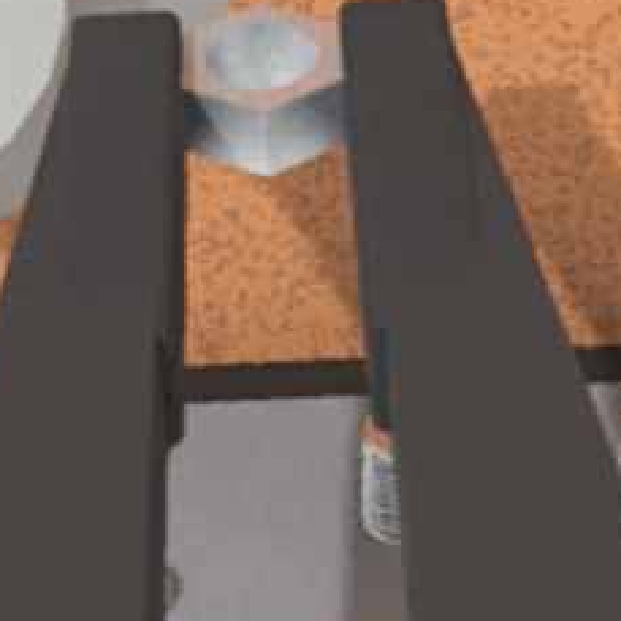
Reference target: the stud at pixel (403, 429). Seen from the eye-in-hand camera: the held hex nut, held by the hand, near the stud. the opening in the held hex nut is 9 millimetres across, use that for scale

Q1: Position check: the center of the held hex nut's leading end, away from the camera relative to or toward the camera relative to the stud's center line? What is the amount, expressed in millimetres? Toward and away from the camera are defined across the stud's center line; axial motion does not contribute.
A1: Toward, 3.5 mm

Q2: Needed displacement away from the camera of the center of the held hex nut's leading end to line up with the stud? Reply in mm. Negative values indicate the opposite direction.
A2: 3.5

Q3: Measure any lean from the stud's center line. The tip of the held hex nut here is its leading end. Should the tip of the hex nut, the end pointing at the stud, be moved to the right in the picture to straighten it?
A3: No

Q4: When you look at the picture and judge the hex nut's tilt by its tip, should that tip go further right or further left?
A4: The tip should go further left.

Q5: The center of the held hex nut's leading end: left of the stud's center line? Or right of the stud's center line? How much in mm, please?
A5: Left, 12.8 mm

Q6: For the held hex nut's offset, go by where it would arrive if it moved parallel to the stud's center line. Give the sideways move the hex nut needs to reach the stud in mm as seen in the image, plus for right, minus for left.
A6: +12.8 mm
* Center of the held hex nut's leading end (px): (266, 121)
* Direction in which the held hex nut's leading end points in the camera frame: [0.04, 0.84, 0.54]

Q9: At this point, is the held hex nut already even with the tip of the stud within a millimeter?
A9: No
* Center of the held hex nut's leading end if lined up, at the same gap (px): (419, 98)
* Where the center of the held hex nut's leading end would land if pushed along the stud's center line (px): (269, 455)
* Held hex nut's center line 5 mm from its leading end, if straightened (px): (265, 74)
